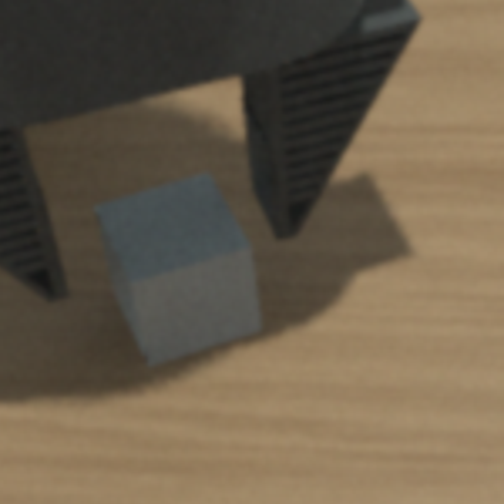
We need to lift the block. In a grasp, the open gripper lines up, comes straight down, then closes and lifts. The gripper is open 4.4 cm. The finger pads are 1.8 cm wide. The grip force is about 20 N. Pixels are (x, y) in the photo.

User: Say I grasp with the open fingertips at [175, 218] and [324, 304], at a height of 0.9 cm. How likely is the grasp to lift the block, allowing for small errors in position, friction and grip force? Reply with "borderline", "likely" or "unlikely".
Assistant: borderline
